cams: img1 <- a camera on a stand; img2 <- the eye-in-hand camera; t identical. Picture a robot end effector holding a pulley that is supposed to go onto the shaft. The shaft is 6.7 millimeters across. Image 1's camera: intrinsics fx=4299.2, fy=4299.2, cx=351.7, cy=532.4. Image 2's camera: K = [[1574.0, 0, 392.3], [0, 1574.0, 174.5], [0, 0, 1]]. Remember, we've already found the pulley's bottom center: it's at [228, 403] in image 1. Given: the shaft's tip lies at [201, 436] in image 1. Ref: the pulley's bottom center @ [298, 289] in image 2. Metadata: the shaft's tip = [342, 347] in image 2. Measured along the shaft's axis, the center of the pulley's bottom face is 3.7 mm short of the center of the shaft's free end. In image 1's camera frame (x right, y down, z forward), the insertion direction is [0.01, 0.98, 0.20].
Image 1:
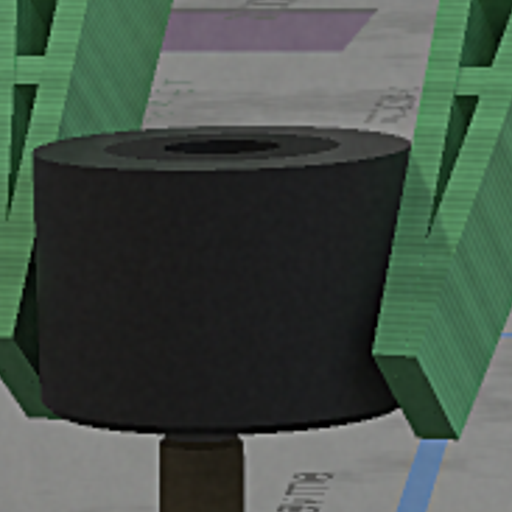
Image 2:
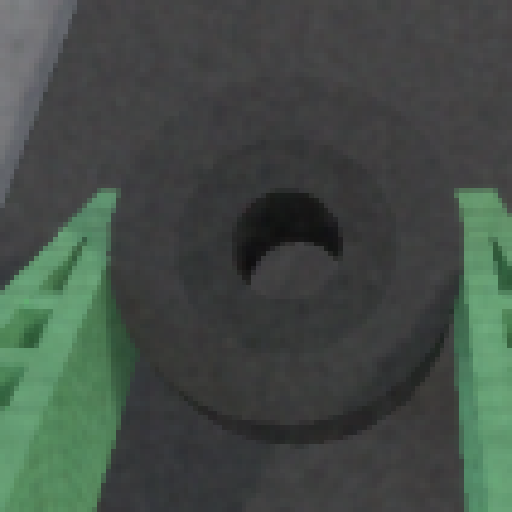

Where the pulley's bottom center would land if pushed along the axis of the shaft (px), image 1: [229, 449]
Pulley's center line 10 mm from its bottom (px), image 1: [225, 275]
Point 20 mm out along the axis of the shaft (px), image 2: [335, 313]
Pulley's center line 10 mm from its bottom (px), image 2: [292, 268]
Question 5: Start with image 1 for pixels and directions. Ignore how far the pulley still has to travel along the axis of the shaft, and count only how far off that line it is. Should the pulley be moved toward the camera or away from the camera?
away from the camera
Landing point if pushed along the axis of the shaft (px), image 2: [300, 296]
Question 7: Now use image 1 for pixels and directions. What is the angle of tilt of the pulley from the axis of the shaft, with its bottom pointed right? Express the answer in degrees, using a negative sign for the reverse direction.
1
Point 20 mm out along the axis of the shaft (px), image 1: [197, 184]
